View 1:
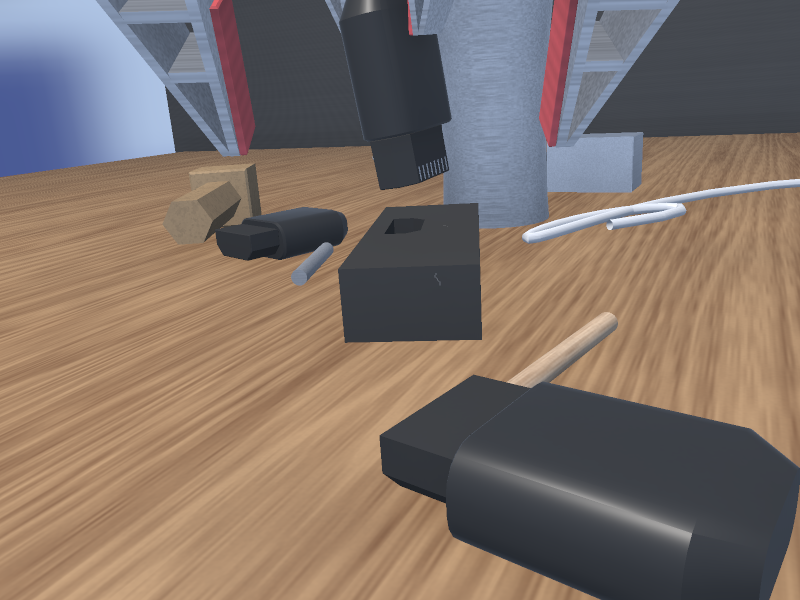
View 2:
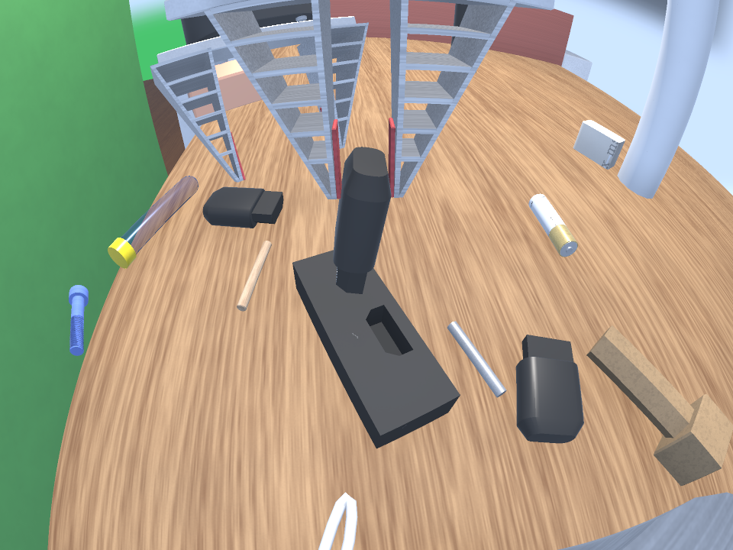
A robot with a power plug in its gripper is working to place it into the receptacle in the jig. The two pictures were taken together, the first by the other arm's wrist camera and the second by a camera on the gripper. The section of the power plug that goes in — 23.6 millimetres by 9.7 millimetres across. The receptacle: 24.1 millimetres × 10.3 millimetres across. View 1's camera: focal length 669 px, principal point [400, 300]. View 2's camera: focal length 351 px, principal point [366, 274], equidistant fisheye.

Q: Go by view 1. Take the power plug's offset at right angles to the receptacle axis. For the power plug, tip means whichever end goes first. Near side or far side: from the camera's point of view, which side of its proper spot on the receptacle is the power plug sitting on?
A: Near side
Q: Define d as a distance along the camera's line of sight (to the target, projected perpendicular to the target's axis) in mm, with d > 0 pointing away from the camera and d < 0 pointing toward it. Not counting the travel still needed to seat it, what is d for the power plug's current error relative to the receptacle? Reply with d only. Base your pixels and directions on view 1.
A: -21.9
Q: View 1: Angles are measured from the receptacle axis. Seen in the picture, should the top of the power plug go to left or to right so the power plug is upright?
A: right
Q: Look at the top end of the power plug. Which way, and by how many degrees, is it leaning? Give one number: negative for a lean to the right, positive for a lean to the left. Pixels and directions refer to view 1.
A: +8°
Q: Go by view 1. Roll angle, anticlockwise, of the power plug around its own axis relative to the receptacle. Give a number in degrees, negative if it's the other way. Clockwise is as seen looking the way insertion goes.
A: -25
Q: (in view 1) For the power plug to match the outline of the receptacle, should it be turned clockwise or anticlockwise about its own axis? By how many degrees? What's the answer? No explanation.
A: Anticlockwise, 25 deg
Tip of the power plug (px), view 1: [419, 178]
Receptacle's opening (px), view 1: [405, 225]
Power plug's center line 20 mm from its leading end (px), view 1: [404, 101]
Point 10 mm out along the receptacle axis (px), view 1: [403, 192]
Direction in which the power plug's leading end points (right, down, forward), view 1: [0.20, 0.94, 0.28]
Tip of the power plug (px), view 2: [349, 271]
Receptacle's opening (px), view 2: [386, 330]
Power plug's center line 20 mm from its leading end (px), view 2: [356, 229]
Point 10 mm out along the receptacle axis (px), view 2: [389, 316]
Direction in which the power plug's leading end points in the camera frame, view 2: [-0.16, 0.72, 0.67]
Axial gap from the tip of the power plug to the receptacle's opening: 16.3 mm
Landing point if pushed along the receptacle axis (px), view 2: [348, 297]
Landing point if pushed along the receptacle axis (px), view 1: [422, 239]
